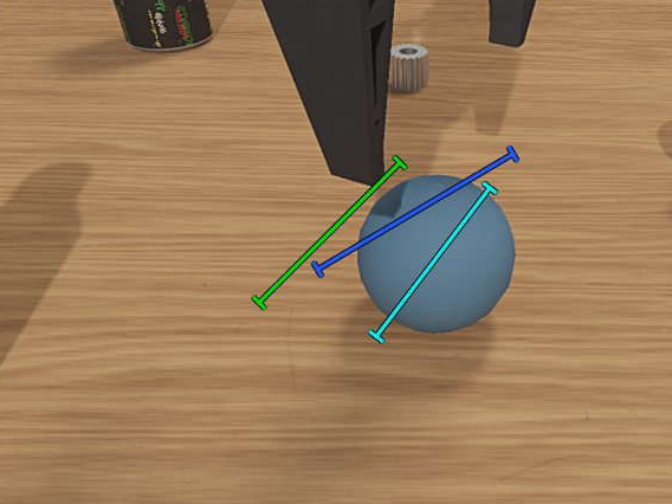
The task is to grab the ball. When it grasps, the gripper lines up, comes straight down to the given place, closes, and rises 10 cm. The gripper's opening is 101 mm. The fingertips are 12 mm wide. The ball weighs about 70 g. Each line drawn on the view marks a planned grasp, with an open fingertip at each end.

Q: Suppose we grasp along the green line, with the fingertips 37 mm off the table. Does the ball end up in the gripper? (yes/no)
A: no
